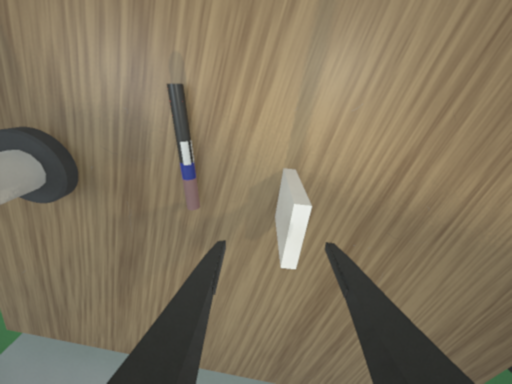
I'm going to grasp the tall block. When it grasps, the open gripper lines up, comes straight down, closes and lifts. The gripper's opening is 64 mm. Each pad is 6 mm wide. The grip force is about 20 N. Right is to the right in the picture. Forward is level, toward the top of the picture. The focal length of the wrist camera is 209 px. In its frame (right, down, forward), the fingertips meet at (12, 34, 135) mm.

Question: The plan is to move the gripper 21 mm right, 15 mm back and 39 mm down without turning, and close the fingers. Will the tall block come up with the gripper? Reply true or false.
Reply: false

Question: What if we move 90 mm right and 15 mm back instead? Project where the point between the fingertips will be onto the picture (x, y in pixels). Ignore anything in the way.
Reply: (409, 264)

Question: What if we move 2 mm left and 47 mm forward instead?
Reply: (274, 177)

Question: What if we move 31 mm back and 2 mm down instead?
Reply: (273, 277)

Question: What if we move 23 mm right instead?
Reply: (310, 245)

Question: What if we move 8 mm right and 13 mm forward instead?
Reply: (288, 227)

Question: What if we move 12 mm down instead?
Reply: (274, 233)

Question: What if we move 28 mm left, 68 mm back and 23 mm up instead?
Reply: (232, 344)

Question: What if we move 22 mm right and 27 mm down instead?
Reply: (302, 222)
